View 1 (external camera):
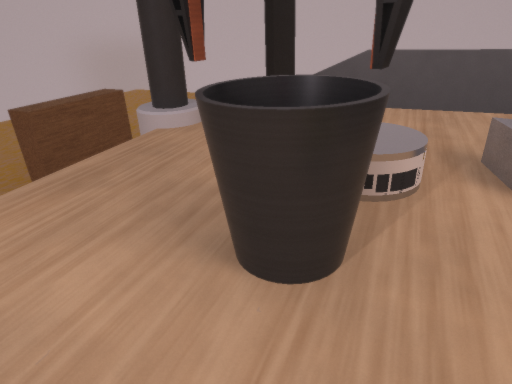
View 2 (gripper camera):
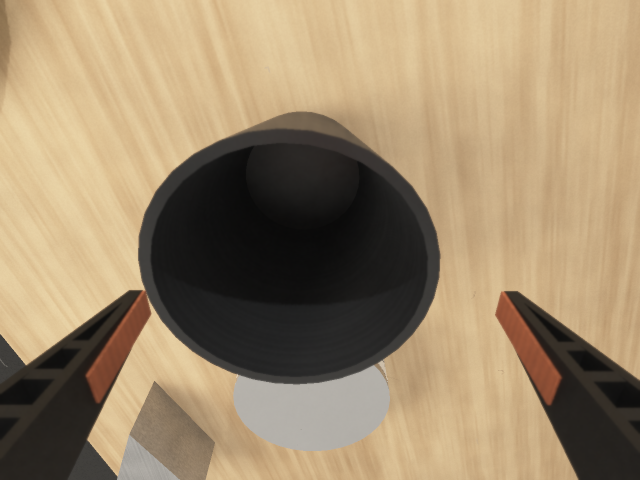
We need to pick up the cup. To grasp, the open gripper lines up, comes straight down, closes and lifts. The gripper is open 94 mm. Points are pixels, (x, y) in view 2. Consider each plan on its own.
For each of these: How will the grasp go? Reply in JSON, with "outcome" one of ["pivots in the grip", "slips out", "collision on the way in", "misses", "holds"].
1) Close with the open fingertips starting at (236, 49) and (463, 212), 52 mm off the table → {"outcome": "slips out"}
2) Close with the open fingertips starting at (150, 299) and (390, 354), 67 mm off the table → {"outcome": "slips out"}
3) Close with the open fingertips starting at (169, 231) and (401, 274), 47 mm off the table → {"outcome": "holds"}
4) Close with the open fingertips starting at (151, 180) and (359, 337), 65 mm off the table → {"outcome": "holds"}
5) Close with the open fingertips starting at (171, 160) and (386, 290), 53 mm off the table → {"outcome": "holds"}
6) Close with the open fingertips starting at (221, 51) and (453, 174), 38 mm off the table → {"outcome": "slips out"}
